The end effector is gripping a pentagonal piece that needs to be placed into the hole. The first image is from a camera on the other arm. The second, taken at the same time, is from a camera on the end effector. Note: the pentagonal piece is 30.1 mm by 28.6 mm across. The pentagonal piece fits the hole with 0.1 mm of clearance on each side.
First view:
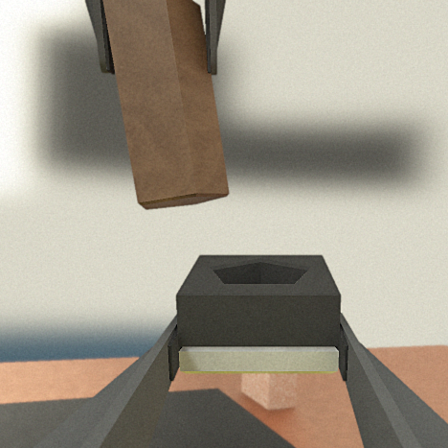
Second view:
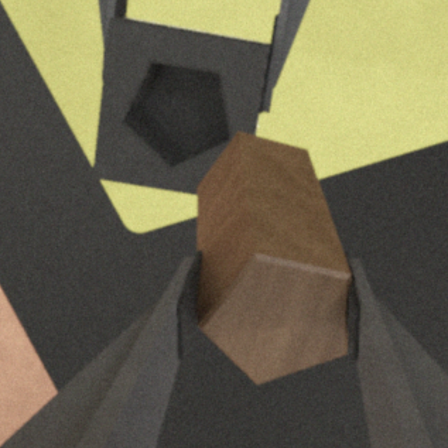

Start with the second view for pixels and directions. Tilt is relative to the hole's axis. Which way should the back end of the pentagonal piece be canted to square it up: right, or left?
It should be canted left.

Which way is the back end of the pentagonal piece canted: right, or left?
It's canted right.

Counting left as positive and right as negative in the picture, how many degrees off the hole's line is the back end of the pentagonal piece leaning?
-6°

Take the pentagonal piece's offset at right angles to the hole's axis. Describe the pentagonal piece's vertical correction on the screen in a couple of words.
Move it up

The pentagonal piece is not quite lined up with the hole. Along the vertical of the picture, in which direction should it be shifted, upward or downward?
Upward

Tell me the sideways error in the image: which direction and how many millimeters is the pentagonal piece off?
Right, 23 mm

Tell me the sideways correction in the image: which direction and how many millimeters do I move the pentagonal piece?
Left, 23 mm

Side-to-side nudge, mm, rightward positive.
-23 mm

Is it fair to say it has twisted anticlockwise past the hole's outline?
No

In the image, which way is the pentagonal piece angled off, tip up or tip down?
Tip up
